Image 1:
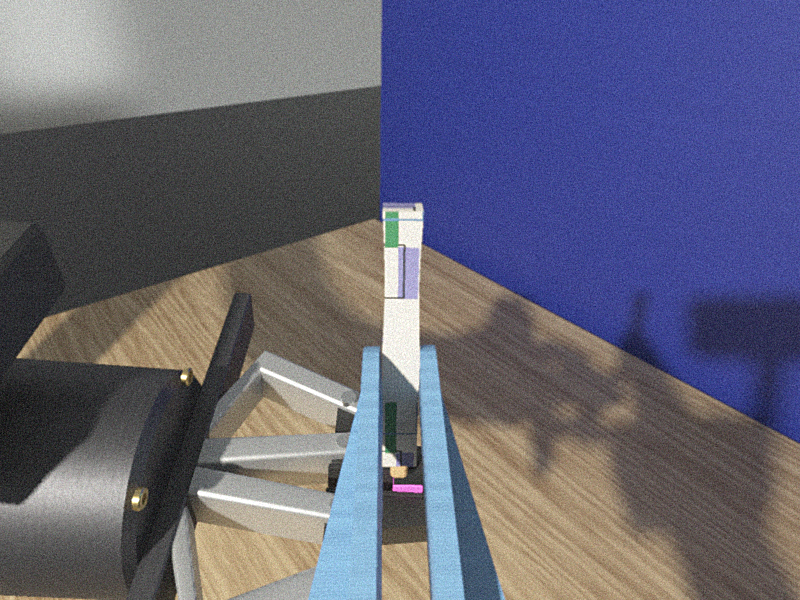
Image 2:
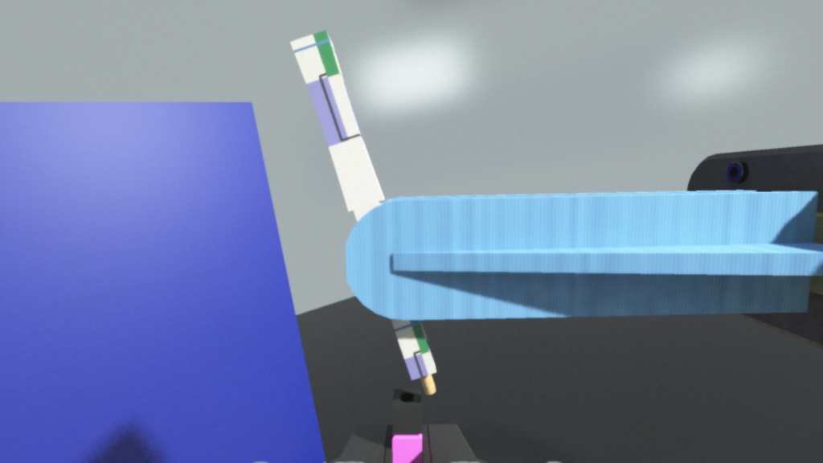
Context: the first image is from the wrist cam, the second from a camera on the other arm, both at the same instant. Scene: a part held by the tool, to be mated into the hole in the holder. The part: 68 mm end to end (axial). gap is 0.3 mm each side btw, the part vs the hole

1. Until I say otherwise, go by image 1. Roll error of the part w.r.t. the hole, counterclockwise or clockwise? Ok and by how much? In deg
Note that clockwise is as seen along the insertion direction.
Counterclockwise, 1°
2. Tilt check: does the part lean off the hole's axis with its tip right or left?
Right
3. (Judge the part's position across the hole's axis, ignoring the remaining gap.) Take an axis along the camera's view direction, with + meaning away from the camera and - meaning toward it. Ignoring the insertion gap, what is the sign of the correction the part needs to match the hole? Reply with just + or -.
+
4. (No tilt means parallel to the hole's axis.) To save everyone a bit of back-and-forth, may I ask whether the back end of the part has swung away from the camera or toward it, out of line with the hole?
Away
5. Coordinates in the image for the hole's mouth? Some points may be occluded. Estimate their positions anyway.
(409, 464)
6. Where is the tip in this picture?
(399, 474)
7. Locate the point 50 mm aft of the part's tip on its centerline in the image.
(401, 289)
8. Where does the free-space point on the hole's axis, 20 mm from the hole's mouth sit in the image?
(412, 418)
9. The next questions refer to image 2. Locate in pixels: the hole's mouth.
(407, 396)
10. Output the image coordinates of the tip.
(430, 389)
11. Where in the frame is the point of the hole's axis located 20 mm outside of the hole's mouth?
(407, 297)
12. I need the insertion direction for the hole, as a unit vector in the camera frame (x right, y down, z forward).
[0.00, 1.00, 0.07]
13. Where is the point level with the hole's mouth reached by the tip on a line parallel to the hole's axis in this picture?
(430, 402)
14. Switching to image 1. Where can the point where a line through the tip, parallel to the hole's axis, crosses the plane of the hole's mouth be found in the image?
(398, 479)
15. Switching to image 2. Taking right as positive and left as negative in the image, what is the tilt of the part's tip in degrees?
18°
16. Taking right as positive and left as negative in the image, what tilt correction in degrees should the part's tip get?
-18°
